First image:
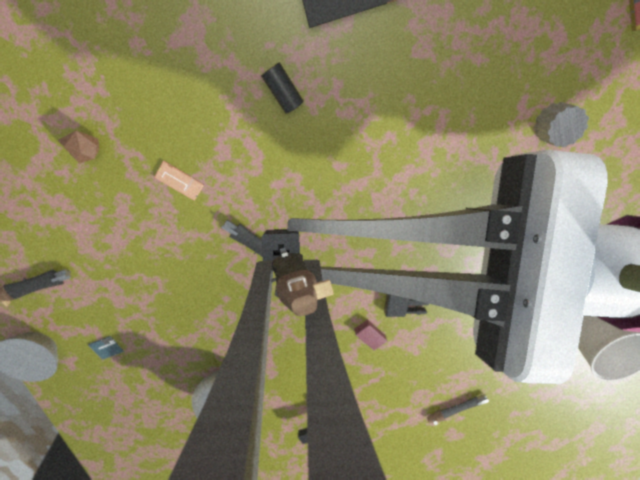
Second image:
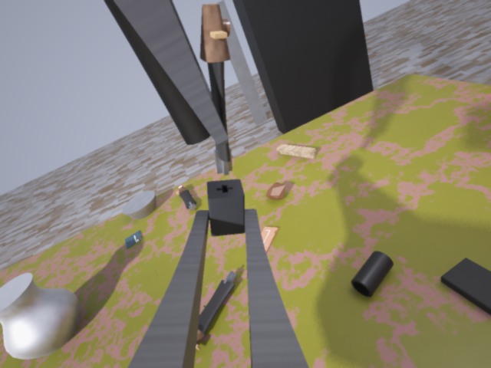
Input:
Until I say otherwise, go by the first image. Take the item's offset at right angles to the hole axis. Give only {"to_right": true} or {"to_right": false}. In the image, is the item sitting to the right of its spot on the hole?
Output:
{"to_right": true}
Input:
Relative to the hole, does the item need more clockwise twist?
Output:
Yes.
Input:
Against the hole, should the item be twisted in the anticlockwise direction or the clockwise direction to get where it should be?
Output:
clockwise
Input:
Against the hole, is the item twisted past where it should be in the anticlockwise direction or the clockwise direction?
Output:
anticlockwise
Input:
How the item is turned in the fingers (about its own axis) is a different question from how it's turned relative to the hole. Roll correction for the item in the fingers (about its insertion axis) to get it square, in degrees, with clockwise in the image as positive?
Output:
14°
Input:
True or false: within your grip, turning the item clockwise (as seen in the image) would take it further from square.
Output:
False
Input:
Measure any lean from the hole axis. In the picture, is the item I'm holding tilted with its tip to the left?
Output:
Yes
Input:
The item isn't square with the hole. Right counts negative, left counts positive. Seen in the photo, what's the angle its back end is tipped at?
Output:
-5°
